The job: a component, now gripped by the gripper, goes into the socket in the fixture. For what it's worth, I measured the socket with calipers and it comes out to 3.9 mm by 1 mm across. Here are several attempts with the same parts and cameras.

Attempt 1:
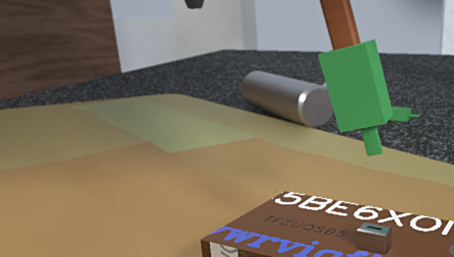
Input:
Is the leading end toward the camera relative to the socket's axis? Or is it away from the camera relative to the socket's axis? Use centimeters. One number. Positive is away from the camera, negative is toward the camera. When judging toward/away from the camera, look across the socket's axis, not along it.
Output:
-0.14
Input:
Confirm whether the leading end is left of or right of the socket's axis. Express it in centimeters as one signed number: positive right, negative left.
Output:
-0.02
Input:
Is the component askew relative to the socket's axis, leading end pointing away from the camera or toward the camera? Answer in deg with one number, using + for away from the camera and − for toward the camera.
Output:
0
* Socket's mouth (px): (374, 227)

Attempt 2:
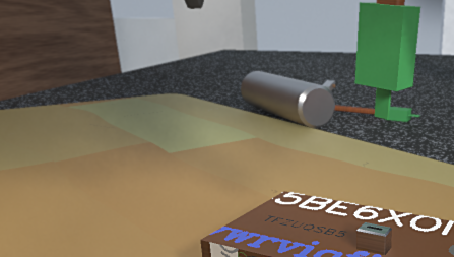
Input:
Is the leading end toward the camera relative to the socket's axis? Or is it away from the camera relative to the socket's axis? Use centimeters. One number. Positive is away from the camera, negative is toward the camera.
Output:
0.26
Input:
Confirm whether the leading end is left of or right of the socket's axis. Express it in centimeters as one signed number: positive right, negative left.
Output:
0.10
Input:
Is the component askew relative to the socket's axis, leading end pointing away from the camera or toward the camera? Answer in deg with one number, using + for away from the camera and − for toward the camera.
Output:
4
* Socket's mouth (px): (374, 227)

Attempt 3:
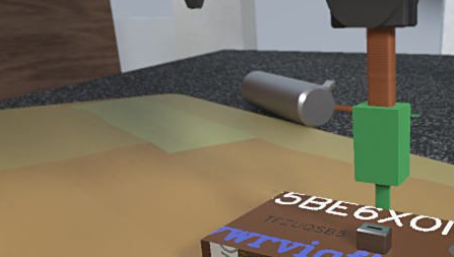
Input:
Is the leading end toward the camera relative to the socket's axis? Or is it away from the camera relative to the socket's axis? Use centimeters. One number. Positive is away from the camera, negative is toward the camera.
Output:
-0.24
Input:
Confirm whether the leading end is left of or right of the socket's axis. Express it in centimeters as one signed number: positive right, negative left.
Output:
0.19
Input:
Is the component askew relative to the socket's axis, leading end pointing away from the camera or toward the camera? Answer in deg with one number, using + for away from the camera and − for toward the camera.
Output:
0
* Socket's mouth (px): (374, 227)

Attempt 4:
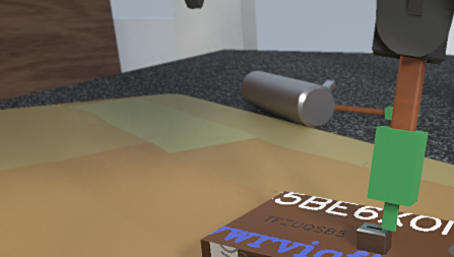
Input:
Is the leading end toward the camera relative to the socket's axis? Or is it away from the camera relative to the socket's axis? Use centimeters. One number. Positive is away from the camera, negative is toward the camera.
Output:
-0.13
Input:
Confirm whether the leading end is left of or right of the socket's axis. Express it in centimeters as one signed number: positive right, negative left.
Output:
0.33
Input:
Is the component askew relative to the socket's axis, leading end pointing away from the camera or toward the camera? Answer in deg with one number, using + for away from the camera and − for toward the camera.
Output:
-9
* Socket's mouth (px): (374, 227)

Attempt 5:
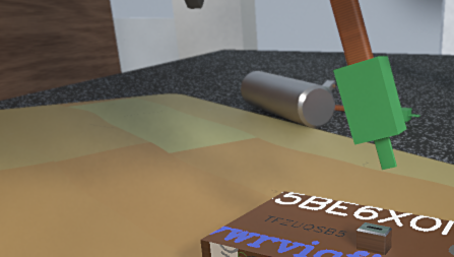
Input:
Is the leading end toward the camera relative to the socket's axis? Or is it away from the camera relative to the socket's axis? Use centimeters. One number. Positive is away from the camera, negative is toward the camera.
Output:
-0.12
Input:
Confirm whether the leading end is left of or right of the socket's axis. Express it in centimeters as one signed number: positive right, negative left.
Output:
0.31
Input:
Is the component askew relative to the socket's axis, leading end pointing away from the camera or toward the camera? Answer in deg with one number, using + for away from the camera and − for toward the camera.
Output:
-9
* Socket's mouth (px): (374, 227)

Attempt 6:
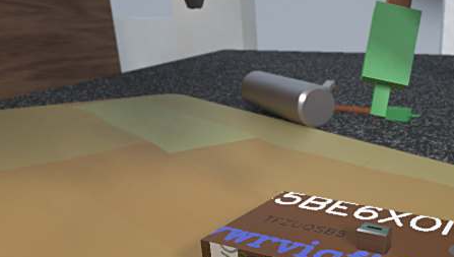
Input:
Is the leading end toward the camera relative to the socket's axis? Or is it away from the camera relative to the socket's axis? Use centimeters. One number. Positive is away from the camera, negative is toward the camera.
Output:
0.37
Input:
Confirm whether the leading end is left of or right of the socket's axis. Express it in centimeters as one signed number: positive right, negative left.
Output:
0.01
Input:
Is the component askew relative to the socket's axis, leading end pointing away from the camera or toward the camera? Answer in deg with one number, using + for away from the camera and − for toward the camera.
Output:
-17
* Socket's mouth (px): (374, 227)

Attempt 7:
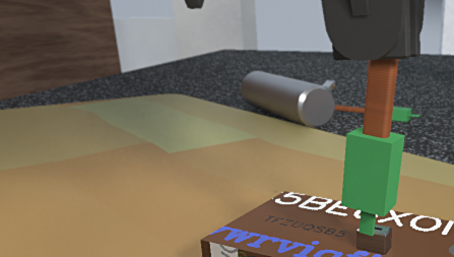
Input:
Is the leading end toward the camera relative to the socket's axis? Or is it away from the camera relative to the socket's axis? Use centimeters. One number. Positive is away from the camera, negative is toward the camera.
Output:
-0.37
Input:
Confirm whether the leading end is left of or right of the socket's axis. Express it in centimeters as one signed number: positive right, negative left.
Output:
-0.19
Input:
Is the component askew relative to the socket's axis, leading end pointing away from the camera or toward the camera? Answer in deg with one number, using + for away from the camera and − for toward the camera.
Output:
2
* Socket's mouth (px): (374, 227)

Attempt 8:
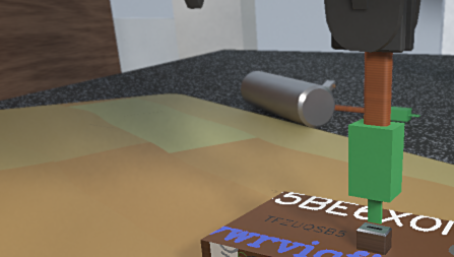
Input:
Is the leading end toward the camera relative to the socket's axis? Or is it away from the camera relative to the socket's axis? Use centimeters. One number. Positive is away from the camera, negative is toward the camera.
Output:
0.00
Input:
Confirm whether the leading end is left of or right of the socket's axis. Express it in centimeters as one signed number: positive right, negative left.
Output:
0.00
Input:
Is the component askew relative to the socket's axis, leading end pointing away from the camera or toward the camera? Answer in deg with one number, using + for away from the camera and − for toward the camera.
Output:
0
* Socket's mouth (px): (374, 227)
